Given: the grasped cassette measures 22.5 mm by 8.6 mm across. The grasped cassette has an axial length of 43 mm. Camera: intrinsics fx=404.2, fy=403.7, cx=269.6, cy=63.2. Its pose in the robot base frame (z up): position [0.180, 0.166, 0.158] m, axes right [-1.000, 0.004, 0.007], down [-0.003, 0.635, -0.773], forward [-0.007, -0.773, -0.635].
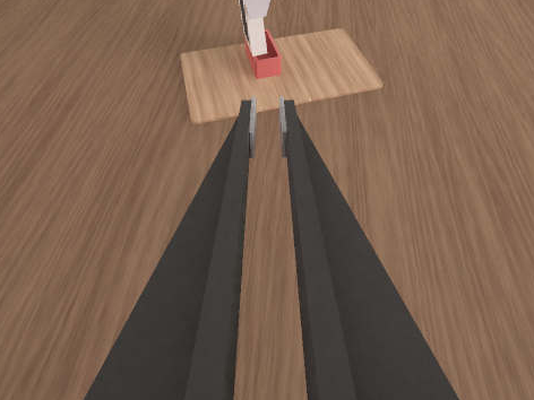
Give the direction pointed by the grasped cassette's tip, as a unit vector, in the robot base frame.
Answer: [-0.10, 0.03, -0.99]
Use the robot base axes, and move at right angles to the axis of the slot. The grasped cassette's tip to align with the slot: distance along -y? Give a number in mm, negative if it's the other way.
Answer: 2.9
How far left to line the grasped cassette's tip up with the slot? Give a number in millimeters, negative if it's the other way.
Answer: -4.0
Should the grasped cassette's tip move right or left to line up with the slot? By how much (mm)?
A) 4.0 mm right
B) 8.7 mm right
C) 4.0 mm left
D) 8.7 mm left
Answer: A
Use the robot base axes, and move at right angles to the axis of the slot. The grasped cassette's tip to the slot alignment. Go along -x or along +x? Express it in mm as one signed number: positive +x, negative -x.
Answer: -3.9
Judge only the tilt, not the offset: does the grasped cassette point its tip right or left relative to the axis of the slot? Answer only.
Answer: right
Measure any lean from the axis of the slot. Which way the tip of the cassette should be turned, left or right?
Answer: It should be turned to the left.
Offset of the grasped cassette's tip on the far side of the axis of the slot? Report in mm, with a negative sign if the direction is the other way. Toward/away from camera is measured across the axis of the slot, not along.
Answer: -2.8
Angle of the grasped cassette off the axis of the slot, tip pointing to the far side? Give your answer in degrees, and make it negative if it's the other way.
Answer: -2
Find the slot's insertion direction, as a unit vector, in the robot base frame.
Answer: [0.00, 0.00, -1.00]
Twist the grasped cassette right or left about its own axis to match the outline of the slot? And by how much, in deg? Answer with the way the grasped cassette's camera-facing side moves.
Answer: right, 1 degree
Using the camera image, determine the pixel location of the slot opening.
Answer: [262, 45]
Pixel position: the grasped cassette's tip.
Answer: [255, 44]
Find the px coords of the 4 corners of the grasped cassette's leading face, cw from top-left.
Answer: [245, 36], [257, 33], [266, 53], [253, 56]
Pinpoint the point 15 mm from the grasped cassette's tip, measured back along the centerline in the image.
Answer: [252, 22]
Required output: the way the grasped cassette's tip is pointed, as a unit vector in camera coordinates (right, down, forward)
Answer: [0.10, 0.79, 0.61]
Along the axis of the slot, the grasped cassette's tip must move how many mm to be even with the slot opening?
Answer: 2.4 mm
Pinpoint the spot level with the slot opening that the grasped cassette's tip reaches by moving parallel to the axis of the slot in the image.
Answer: [255, 48]
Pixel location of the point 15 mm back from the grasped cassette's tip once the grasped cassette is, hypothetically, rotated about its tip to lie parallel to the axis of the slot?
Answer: [255, 23]
